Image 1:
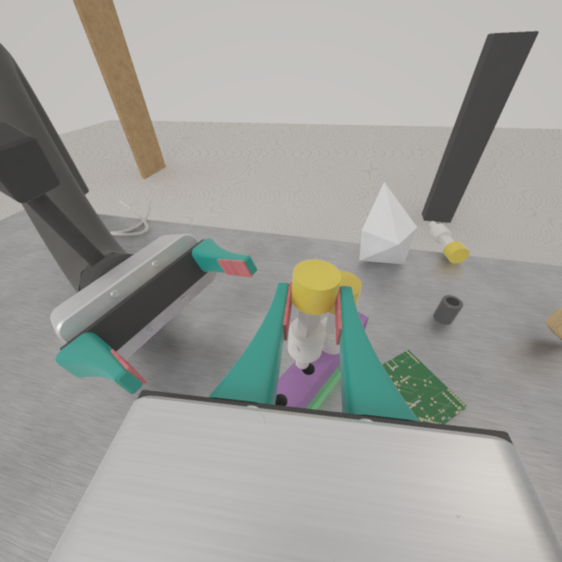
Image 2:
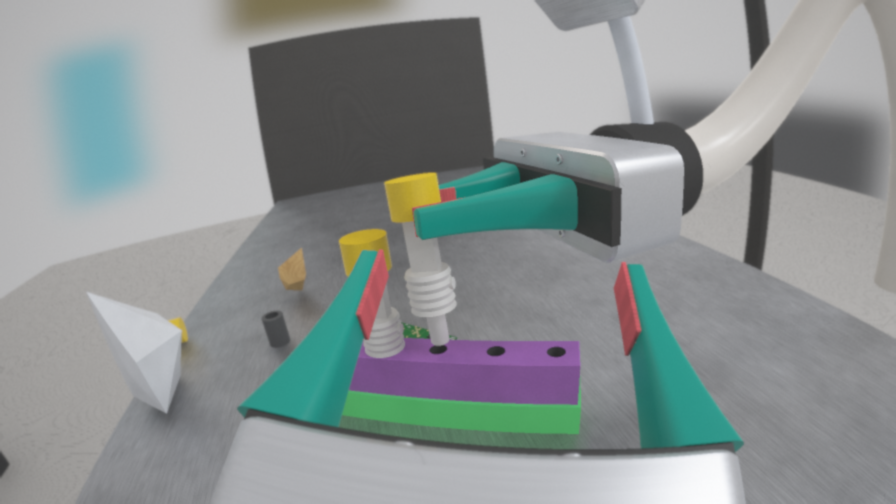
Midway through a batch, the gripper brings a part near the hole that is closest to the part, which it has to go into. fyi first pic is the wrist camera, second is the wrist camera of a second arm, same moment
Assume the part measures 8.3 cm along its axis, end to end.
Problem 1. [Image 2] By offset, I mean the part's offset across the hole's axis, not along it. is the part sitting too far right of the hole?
yes

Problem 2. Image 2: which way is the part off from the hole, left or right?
right

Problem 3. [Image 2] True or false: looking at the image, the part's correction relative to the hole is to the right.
False

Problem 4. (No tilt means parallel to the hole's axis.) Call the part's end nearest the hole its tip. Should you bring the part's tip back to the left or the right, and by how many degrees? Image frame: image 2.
The left, 2°

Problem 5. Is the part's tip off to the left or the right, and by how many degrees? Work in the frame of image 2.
The right, 2°

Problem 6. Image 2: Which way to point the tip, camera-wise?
Away from the camera.

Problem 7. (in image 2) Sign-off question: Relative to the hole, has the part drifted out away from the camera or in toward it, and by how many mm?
In toward the camera, 4.5 mm
